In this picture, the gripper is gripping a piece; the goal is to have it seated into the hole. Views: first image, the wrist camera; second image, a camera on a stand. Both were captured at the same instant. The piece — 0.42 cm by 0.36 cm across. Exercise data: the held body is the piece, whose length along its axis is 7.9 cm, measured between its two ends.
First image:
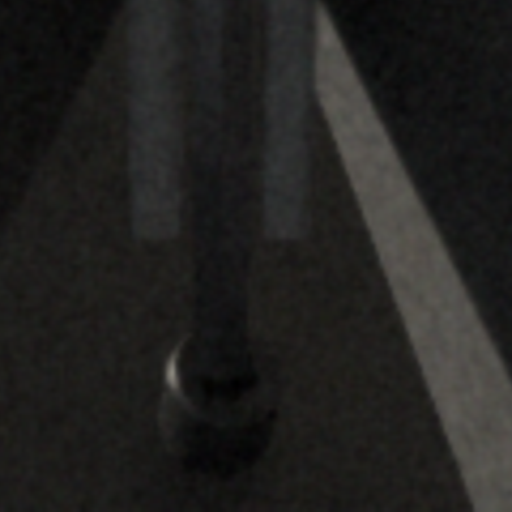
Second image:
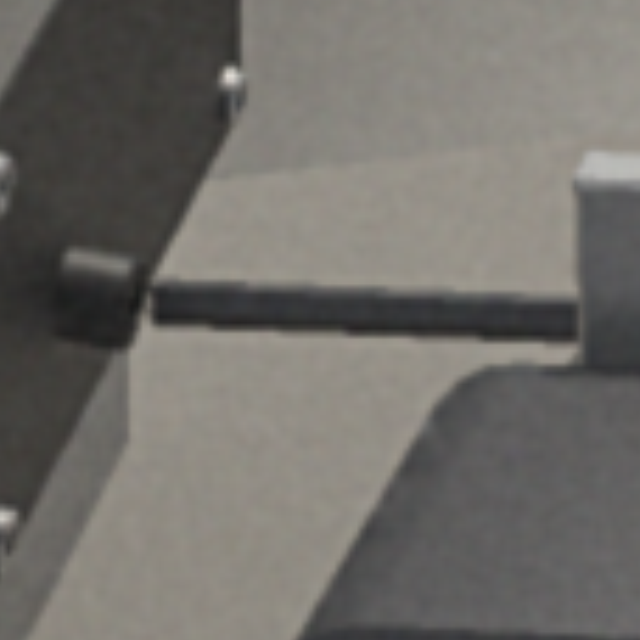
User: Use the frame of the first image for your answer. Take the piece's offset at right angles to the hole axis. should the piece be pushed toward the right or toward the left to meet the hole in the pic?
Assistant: toward the right
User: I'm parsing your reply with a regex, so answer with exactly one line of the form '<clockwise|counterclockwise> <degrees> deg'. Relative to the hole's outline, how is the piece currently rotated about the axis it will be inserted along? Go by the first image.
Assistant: clockwise 16 deg
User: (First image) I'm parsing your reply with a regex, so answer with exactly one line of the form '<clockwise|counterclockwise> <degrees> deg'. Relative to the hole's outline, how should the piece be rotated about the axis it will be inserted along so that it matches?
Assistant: counterclockwise 16 deg
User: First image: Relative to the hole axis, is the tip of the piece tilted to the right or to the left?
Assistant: Right
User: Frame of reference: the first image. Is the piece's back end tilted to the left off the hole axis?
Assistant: Yes
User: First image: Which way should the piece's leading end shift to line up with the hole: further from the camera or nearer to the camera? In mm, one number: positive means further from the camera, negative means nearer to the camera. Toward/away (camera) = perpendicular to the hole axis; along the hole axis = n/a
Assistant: +0.3
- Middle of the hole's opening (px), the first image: (227, 371)
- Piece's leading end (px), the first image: (220, 359)
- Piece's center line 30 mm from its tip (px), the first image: (222, 43)
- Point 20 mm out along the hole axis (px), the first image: (270, 180)
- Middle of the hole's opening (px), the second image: (135, 306)
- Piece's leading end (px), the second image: (152, 302)
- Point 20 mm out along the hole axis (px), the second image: (364, 348)
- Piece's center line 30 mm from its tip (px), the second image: (502, 317)
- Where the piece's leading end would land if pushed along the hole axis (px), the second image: (135, 299)
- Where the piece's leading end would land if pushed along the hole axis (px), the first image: (217, 373)
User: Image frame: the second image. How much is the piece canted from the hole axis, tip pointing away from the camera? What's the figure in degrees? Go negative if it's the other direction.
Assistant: +1
